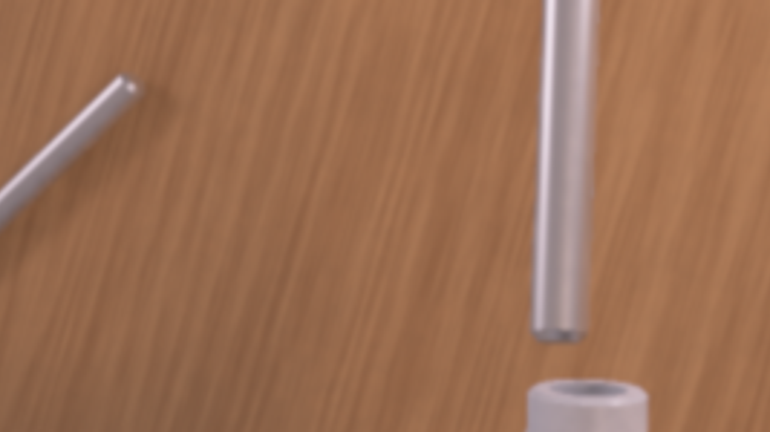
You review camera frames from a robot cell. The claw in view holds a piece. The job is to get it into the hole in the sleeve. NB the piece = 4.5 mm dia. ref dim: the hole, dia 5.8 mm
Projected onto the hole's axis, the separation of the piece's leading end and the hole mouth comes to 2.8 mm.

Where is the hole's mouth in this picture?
(588, 389)
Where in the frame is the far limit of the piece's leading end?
(558, 344)
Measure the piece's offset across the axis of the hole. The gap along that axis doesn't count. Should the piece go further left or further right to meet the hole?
right
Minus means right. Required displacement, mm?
-2 mm
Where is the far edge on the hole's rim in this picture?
(588, 382)
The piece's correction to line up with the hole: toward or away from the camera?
Toward
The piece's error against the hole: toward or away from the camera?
Away
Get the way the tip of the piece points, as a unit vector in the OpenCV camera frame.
[-0.03, 0.98, -0.19]
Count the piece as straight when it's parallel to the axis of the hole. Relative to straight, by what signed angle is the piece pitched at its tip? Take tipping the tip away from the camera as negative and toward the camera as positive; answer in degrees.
+16°
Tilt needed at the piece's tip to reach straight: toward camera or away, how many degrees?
Away, 16°
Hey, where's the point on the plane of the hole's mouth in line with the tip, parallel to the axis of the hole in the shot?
(557, 378)
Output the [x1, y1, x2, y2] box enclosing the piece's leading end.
[538, 339, 579, 344]
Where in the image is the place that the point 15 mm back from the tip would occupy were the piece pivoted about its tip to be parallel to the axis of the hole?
(565, 143)
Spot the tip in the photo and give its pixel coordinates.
(558, 342)
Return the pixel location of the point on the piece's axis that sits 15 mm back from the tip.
(565, 148)
